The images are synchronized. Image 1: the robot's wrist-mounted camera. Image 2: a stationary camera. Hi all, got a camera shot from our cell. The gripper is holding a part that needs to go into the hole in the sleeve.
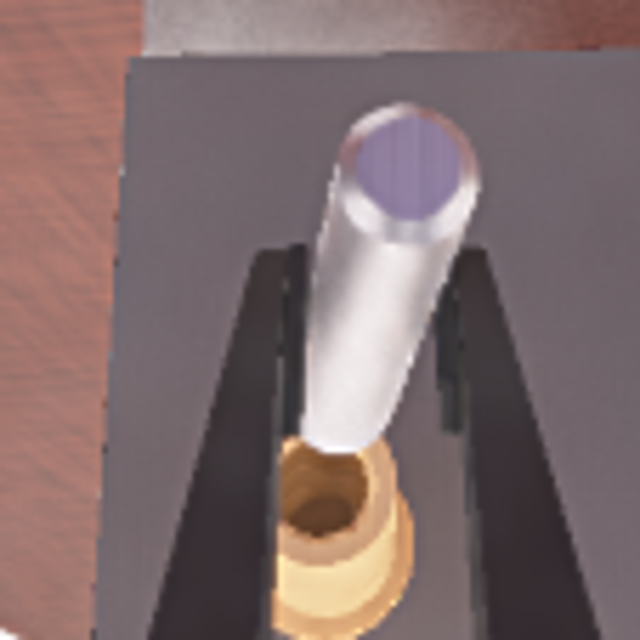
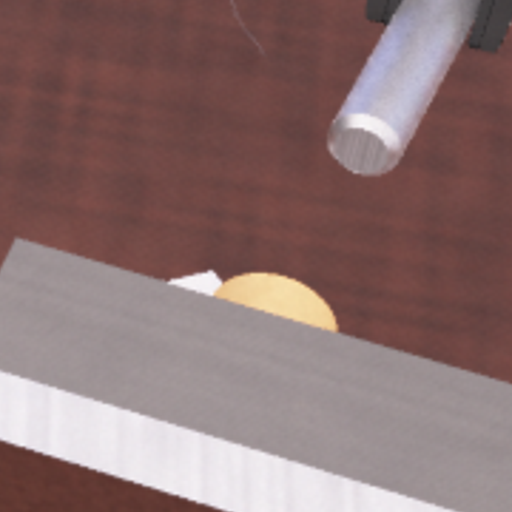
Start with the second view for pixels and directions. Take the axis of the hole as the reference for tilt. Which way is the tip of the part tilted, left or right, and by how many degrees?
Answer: Left, 5 degrees
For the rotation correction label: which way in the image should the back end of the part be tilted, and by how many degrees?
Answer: Left, 5°
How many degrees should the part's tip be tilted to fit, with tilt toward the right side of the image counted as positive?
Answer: 5°
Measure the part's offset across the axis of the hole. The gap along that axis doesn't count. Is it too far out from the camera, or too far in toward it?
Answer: Too far in toward the camera, 1.0 mm.
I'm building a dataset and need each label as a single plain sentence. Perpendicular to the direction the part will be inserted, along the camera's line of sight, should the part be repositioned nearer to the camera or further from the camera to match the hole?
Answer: It should be repositioned further from the camera.
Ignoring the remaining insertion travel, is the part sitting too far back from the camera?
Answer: No.
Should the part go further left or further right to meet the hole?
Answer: left
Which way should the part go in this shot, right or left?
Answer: It should go left.
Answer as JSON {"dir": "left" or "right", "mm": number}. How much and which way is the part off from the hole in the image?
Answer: {"dir": "right", "mm": 2.2}
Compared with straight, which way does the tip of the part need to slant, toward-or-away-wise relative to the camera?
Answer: Toward the camera
